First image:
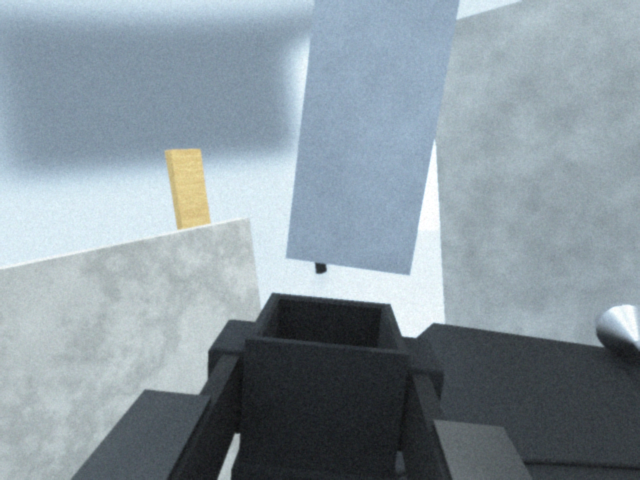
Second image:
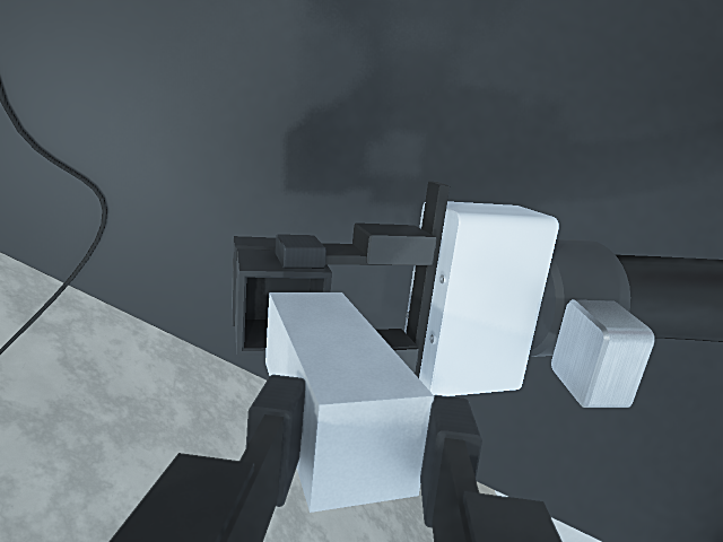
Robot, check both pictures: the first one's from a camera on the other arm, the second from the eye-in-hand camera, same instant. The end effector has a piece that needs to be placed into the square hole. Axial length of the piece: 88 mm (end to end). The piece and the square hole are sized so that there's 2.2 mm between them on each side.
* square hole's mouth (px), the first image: (329, 318)
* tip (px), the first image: (347, 252)
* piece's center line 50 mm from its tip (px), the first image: (374, 65)
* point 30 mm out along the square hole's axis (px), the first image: (337, 221)
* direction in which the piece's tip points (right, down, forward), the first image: [-0.13, 0.97, 0.22]
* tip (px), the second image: (304, 327)
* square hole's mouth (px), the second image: (284, 314)
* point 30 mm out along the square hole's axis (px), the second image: (292, 343)
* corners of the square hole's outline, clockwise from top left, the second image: (246, 278), (324, 279), (318, 347), (244, 349)
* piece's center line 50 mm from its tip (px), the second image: (334, 383)
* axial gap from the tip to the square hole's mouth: 22.1 mm
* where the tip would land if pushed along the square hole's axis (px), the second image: (296, 307)
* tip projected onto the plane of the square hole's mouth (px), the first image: (340, 326)
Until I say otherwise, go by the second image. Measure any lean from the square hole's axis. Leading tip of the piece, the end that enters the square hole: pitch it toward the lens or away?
Toward the lens
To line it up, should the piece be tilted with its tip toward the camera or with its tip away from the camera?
Tilt it 2° with its tip toward the camera.
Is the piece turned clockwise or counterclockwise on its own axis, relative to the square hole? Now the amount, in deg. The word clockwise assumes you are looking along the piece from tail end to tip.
clockwise, 1 degree
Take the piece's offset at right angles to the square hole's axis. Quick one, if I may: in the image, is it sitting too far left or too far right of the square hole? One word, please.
right
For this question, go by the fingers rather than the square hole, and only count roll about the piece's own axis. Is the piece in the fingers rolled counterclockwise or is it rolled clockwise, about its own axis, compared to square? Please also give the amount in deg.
0 degrees
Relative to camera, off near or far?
Near
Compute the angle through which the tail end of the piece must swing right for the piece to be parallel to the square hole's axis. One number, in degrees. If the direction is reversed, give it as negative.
-4
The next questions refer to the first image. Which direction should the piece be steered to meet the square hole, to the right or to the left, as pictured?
It should be steered to the left.
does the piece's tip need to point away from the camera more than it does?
no
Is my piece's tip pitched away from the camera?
Yes.
